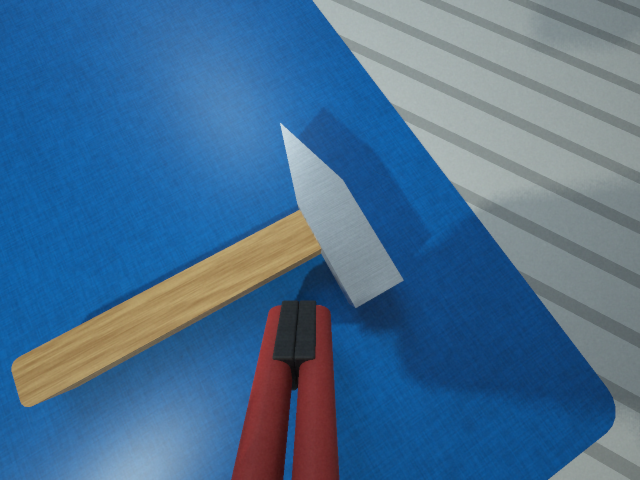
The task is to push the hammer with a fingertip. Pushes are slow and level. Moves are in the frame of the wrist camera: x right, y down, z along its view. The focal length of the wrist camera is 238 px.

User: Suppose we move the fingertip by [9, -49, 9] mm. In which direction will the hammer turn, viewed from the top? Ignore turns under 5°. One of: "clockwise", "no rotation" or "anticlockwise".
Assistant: clockwise

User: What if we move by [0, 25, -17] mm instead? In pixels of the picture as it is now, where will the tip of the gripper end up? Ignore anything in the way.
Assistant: [296, 390]

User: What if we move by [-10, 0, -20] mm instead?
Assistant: [273, 332]
